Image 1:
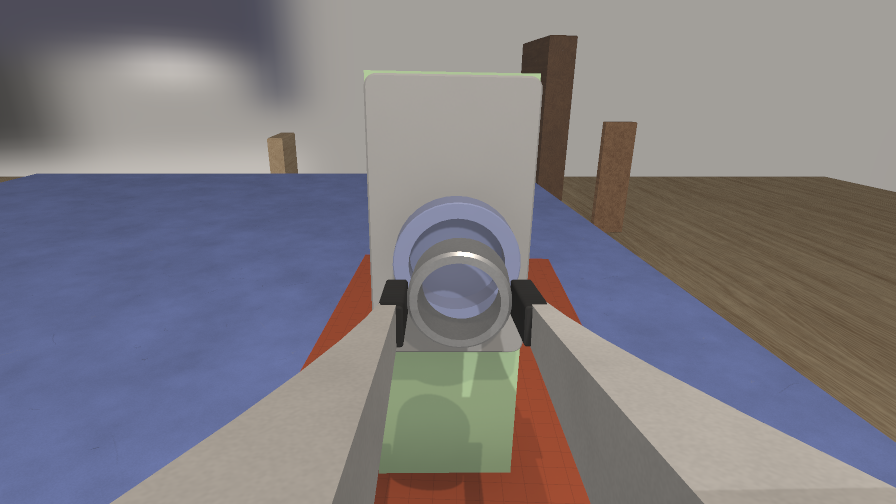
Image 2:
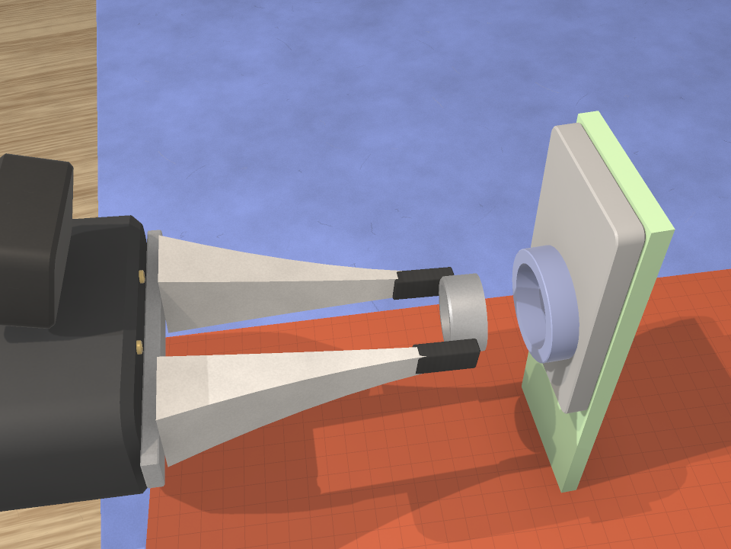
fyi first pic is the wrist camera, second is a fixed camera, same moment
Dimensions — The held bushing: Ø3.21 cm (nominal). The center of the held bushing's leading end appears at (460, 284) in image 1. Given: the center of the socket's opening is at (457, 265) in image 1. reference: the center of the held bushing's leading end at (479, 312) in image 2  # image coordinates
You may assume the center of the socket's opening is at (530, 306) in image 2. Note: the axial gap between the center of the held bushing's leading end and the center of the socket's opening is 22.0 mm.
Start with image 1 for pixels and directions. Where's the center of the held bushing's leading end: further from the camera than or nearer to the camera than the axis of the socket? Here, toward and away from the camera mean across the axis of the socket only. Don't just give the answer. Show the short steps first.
Image 1: leading end at (460, 284), socket at (457, 265)
Image 2: leading end at (479, 312), socket at (530, 306)
Let g be the gap along the axis, d the offset away from image 1's camera, and s the offset to the right in image 1
s ≈ 0.3 mm
In image 1 it looks 6.2 mm out along the axis: 0.36 g + 0.93 d = 6.2
In image 2 it looks 20.6 mm out along the axis: 0.96 g + 0.2 d - 0.21 s = 20.6
Solving: g = 21.9 mm, d = -1.8 mm
Answer: nearer
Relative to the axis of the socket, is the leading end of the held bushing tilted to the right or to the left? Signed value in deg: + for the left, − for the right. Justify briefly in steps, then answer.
Leading end at (460, 284)
10 mm back along its center line: (459, 296)
If it were straight, that would be at (462, 296)
The difference has a component of 2.6 px to the left
At about 3.22 px/mm, that's 2.6 / 3.22 = 0.8 mm
Its back end leans asin(0.8 / 10) = 5° that way, so its leading end points to the right
Answer: -5
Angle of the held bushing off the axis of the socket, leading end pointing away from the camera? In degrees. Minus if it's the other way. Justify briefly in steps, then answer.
If it were straight, the held bushing would be seen about 23° from end-on
It's seen about 23° from end-on
Its back end leans 23 - 23 = 0°
Answer: 0
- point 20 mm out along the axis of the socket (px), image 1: (459, 286)
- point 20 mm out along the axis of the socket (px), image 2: (483, 313)
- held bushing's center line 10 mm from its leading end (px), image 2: (455, 314)
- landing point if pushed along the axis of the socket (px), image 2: (530, 303)
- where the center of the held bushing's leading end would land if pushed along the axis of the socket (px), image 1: (457, 260)
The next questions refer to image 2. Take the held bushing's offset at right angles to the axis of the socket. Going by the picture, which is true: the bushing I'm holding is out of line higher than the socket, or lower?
higher
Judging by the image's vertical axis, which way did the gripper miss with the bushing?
Up
